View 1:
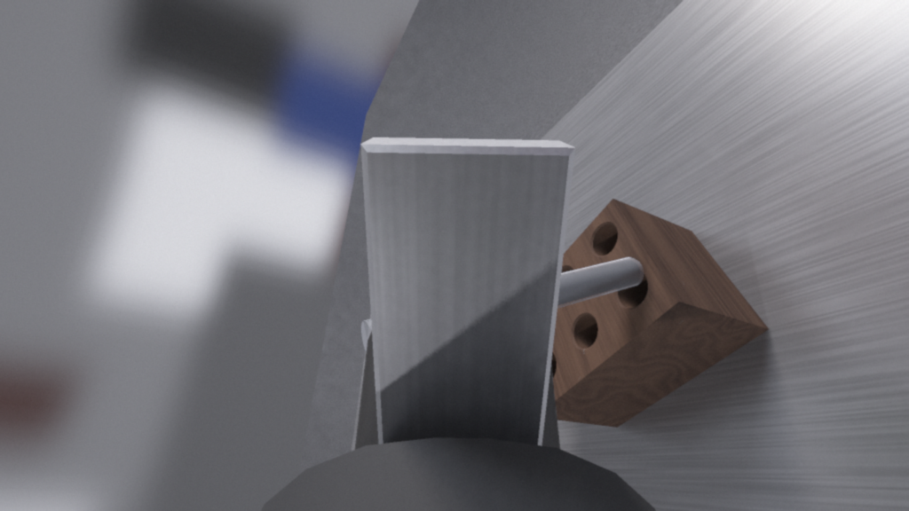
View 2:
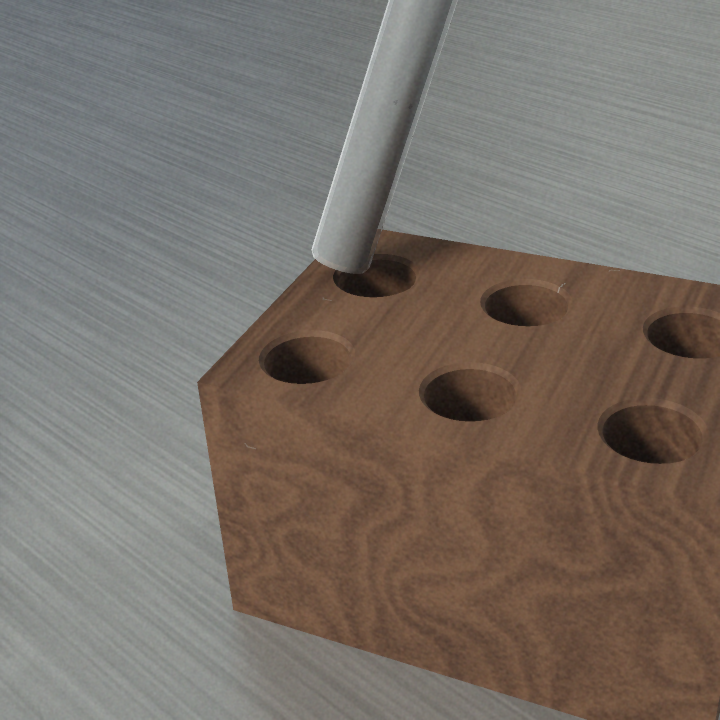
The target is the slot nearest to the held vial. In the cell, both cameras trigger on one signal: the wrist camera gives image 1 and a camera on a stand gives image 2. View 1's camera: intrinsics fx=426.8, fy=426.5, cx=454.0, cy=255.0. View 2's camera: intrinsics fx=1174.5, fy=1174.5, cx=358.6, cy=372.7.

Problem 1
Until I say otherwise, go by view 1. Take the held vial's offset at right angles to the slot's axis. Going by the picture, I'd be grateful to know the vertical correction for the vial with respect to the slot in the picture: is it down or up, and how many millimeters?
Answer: Down, 6.9 mm
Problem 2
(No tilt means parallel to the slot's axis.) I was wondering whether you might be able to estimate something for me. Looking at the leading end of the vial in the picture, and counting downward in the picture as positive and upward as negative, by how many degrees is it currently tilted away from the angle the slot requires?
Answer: -22°
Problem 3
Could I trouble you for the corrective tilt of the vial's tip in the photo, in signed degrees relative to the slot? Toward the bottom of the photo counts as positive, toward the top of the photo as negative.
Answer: +22°
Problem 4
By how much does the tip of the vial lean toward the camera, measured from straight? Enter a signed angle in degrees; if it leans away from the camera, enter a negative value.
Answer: -9°
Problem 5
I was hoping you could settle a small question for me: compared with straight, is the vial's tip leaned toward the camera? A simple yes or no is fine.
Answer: No
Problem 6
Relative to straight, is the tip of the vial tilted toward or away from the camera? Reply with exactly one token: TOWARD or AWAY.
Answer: AWAY
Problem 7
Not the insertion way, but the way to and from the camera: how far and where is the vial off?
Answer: 0.8 mm too close to the camera
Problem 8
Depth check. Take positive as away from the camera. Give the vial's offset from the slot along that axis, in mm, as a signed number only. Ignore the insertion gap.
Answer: -0.8
